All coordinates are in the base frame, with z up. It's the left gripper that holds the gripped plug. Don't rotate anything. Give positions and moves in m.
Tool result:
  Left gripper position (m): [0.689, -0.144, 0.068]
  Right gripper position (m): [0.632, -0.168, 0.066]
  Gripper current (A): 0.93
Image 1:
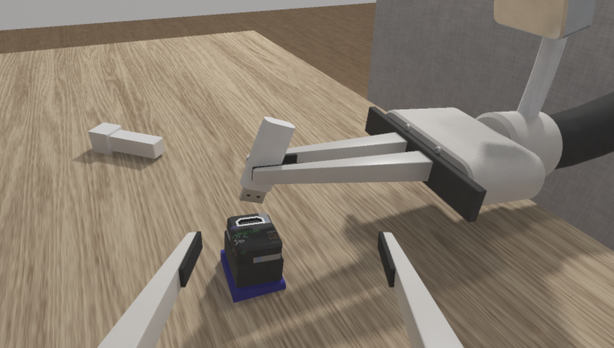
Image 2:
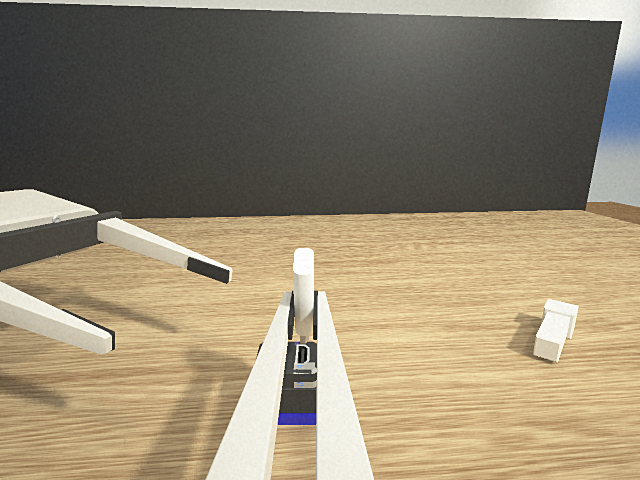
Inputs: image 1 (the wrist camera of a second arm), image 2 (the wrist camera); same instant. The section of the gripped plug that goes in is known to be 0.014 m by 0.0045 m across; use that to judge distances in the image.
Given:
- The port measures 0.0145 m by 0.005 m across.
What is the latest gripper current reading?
0.93 A
